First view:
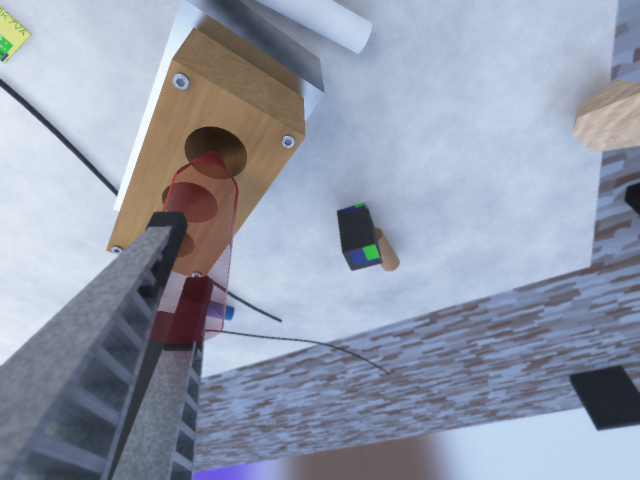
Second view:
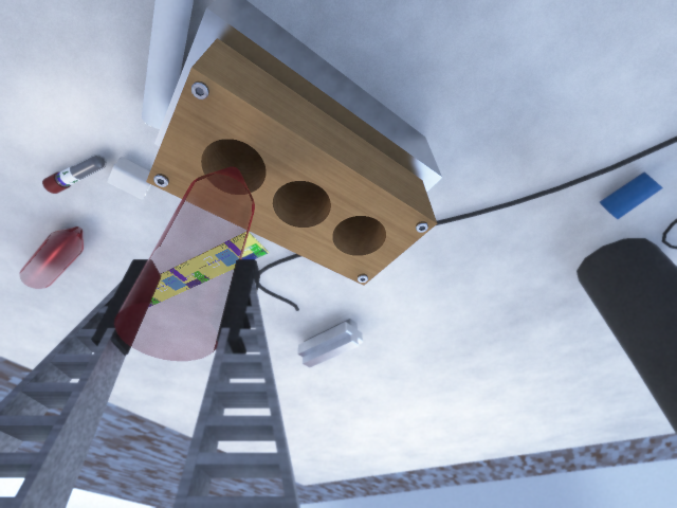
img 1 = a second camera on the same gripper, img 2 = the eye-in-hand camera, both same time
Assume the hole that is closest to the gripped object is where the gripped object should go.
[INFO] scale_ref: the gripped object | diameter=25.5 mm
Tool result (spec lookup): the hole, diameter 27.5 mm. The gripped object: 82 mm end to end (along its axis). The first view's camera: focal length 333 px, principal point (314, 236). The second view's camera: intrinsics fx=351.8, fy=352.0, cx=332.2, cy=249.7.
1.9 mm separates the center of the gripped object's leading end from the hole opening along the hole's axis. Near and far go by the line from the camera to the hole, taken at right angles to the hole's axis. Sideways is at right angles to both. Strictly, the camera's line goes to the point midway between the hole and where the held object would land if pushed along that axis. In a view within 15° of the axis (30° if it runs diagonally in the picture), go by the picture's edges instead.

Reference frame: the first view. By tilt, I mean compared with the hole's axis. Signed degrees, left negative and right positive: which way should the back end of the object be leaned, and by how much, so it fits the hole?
-2°

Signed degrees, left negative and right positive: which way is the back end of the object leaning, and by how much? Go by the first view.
+2°
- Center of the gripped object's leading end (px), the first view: (213, 156)
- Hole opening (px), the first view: (216, 154)
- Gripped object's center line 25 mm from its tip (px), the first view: (205, 192)
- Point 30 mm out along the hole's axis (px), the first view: (203, 197)
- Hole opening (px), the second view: (234, 168)
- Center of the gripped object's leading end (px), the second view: (233, 173)
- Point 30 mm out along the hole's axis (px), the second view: (218, 211)
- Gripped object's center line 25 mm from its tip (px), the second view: (219, 206)
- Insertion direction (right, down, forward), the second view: [0.00, -0.70, 0.72]
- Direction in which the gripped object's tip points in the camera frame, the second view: [-0.01, -0.67, 0.75]
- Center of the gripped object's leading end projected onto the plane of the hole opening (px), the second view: (234, 170)
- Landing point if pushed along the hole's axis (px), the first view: (213, 154)
